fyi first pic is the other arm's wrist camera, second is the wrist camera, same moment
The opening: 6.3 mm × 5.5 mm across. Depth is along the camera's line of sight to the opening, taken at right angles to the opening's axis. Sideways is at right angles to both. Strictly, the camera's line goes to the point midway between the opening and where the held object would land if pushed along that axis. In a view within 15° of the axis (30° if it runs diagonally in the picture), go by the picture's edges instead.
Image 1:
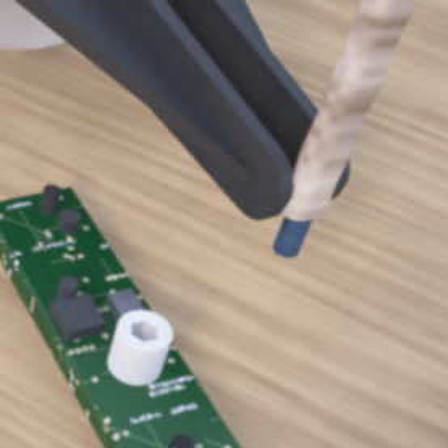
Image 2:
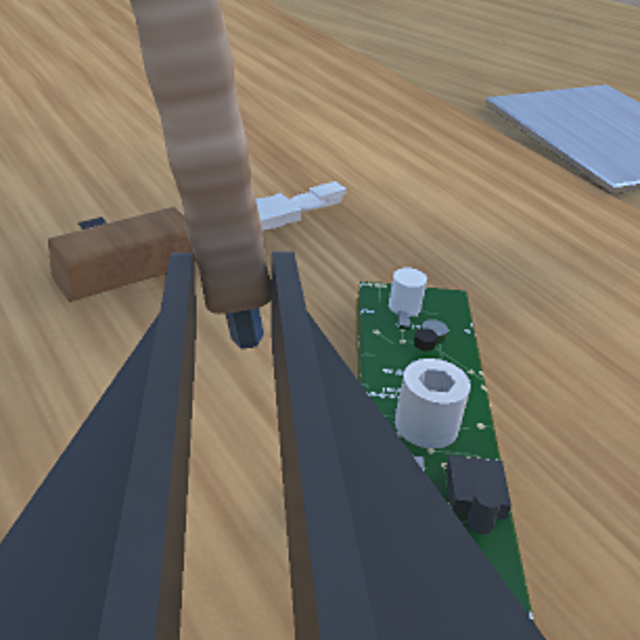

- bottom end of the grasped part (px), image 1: (284, 252)
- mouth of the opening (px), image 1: (145, 330)
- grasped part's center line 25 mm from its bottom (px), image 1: (329, 142)
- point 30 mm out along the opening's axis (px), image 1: (178, 221)
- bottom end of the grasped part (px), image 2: (247, 338)
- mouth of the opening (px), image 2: (437, 380)
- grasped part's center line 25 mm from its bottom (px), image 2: (223, 222)
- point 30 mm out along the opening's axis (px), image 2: (471, 232)
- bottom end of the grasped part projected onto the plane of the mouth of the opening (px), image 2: (245, 378)
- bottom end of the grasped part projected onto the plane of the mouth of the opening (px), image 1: (271, 282)
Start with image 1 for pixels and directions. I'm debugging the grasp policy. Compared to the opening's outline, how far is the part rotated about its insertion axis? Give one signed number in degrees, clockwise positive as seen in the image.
-11°
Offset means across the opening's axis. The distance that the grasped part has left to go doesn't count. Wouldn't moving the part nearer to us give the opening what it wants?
Yes
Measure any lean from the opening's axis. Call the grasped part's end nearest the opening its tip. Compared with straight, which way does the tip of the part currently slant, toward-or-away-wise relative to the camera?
Toward the camera
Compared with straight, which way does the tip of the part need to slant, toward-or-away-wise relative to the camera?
Away from the camera
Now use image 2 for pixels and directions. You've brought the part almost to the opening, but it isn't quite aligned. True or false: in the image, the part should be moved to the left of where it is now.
False
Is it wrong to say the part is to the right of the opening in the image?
Yes
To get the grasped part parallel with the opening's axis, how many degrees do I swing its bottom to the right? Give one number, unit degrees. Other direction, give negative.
-9
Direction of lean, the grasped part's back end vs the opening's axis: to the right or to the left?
left
